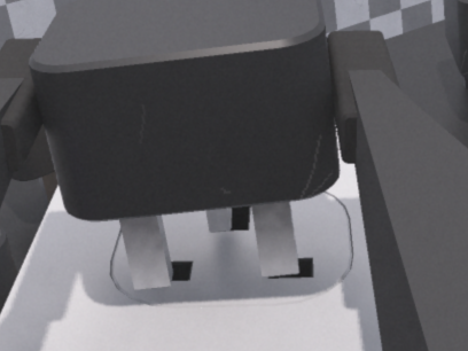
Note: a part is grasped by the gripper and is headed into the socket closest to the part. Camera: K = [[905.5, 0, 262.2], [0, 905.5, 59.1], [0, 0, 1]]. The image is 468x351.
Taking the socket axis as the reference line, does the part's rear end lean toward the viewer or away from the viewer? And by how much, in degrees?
1° away
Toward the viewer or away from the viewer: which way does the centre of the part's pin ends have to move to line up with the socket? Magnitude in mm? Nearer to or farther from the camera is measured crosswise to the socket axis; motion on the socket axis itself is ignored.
6.1 mm away
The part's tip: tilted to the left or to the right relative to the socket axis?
right
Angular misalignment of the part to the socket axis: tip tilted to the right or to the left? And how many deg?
4° right
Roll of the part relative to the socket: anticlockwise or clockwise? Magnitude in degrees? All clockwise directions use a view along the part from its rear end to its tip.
2° anticlockwise
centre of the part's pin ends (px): [219, 244]
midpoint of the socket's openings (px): [233, 238]
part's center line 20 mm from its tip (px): [203, 148]
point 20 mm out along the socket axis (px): [225, 146]
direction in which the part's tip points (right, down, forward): [0.12, 0.91, 0.39]
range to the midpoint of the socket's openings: 17.6 cm
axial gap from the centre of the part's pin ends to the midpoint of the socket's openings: 3.3 mm
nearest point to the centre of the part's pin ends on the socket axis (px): [232, 224]
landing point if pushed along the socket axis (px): [220, 259]
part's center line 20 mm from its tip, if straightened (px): [211, 148]
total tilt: 4°
